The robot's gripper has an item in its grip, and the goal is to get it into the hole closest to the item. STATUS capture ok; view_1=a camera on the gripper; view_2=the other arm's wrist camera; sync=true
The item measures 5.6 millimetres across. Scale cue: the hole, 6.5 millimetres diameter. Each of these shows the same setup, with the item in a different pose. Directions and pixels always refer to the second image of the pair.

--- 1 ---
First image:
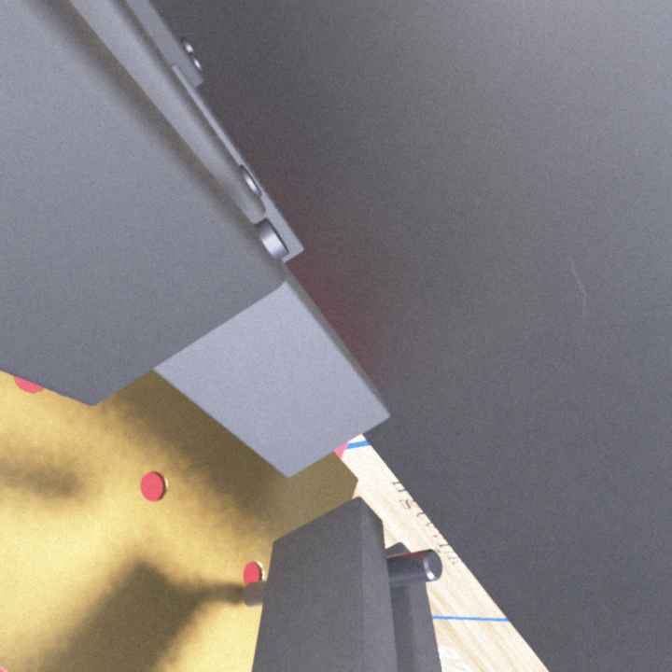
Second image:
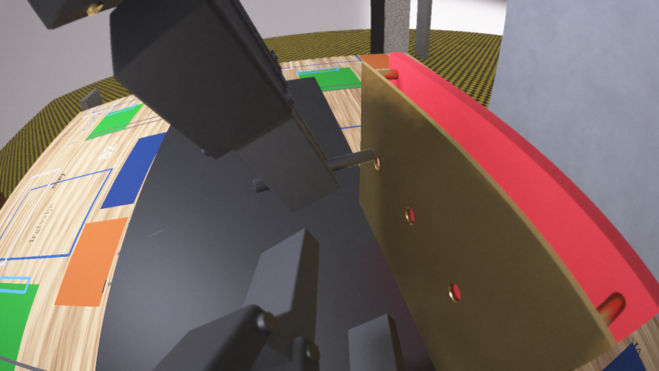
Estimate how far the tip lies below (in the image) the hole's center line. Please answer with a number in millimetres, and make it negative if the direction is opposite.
-4.1
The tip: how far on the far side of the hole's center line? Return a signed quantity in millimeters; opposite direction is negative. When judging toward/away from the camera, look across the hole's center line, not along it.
-3.3
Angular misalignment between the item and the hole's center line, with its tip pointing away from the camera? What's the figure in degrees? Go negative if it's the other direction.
2
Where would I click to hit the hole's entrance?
[376, 162]
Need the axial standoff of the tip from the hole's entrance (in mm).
2.1 mm

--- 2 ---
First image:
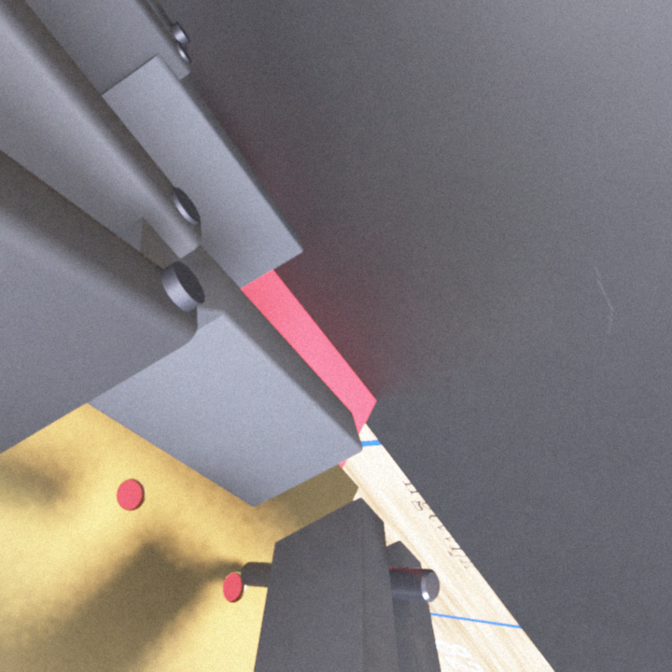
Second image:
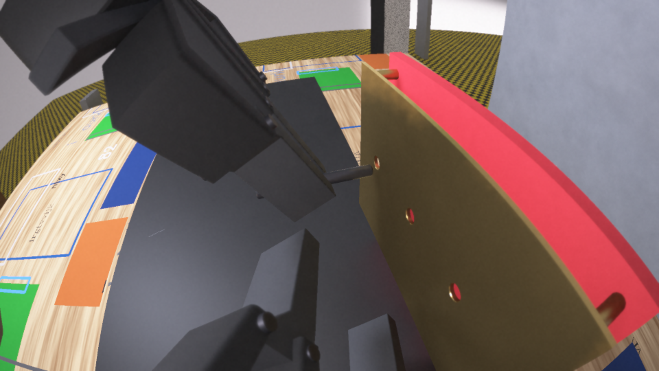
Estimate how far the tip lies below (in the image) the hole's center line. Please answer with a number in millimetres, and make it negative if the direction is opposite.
2.8
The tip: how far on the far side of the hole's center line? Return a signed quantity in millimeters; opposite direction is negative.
2.4
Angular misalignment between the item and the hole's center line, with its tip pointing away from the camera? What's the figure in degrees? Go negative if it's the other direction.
0
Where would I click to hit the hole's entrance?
[376, 162]
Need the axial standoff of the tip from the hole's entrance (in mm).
2.4 mm

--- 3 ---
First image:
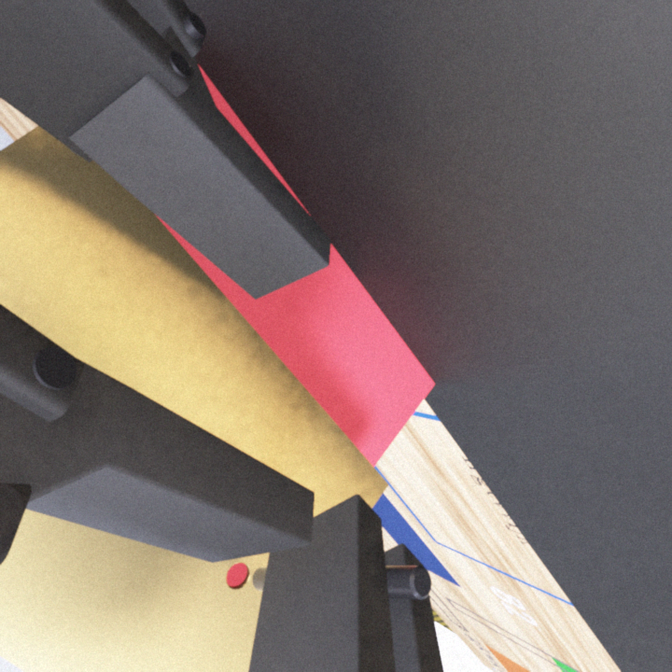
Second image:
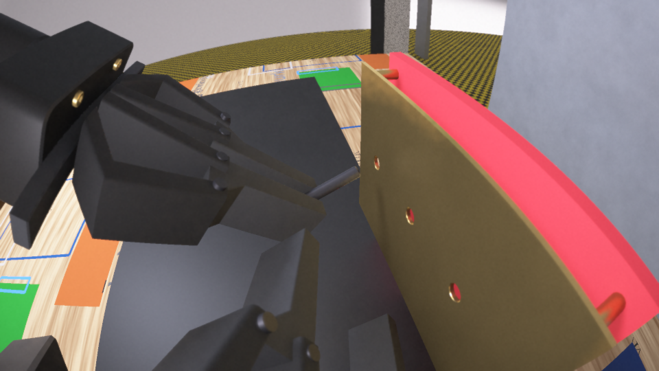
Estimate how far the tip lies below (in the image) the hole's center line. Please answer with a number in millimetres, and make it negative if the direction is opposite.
2.1
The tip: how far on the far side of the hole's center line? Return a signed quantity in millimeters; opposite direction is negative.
1.8
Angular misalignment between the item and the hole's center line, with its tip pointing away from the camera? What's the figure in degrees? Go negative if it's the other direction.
-6
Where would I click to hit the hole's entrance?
[376, 162]
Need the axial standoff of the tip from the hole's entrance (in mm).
9.0 mm

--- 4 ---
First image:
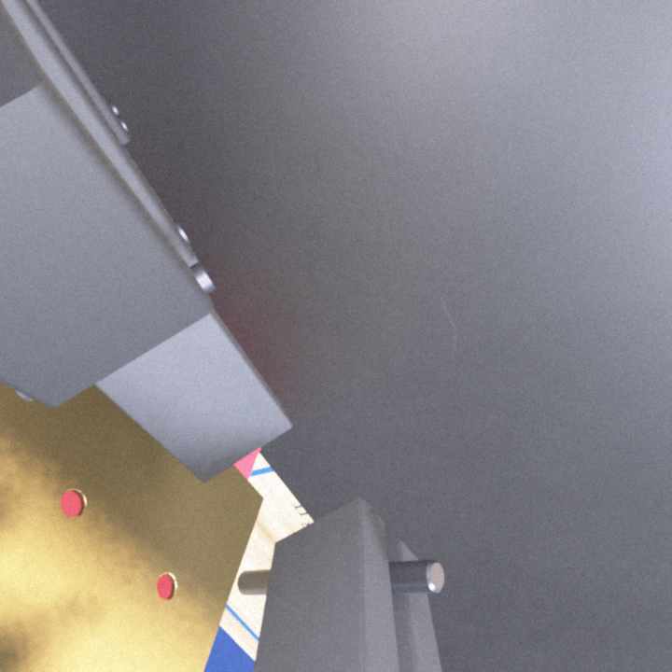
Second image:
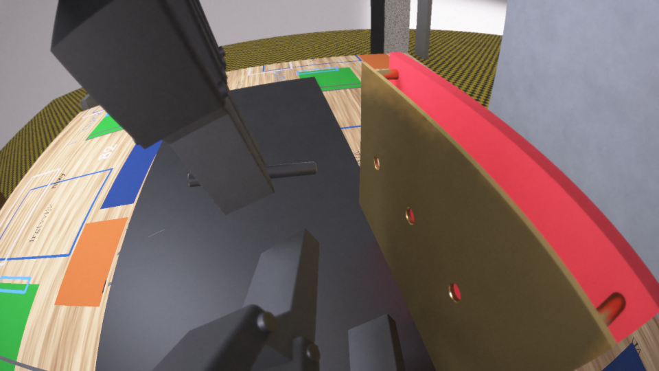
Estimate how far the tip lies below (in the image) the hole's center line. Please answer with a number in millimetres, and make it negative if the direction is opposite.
-2.9
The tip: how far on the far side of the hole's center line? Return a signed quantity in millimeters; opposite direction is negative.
-2.7
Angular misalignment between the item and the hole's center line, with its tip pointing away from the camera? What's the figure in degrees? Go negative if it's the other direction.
11
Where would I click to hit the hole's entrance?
[376, 162]
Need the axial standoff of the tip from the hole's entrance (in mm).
28.7 mm
